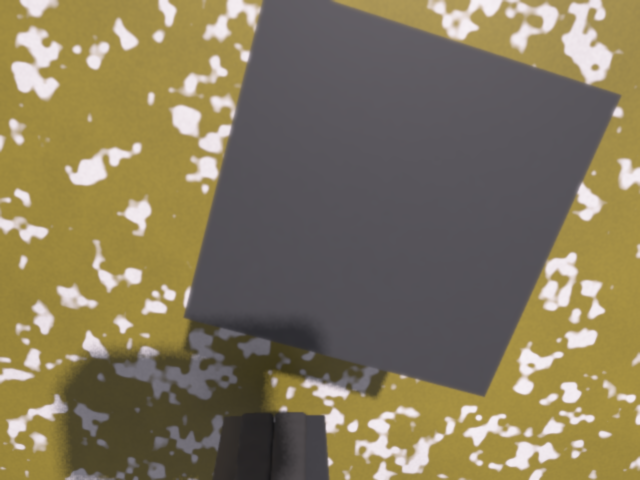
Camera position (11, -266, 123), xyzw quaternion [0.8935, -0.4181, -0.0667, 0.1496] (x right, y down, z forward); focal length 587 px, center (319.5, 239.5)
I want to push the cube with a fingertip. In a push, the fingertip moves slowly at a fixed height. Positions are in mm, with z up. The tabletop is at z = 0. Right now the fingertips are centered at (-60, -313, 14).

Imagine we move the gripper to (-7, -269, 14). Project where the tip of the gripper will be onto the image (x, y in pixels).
(266, 129)

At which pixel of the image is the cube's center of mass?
(373, 175)

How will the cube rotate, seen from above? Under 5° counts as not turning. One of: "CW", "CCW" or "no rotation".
CW

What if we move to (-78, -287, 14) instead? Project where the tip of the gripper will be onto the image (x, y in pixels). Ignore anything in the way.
(131, 434)
